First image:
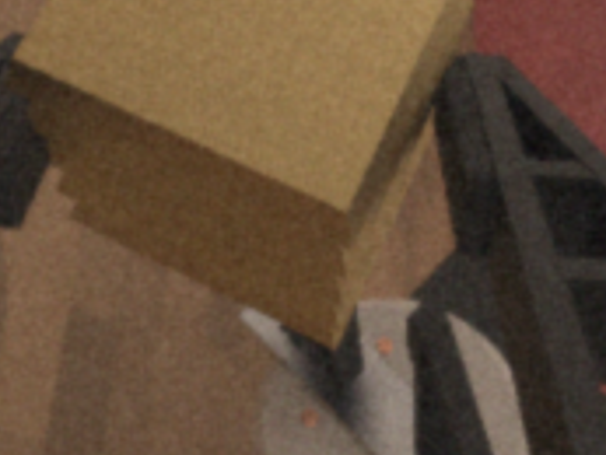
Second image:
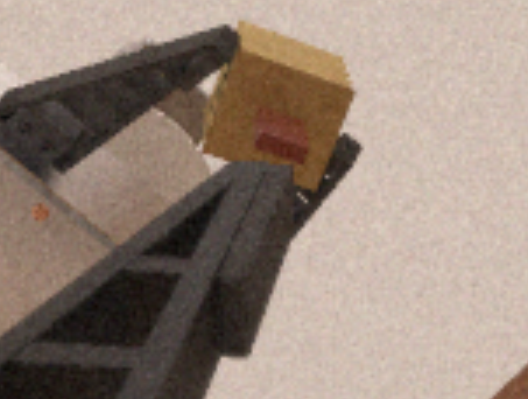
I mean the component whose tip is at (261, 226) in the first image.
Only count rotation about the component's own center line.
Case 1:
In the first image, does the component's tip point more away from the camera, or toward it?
away

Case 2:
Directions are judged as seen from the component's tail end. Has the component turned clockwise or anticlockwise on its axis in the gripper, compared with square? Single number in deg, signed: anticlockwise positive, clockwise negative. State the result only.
-23

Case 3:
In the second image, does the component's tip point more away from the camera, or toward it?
toward

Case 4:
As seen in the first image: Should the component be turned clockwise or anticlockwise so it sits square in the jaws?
anticlockwise
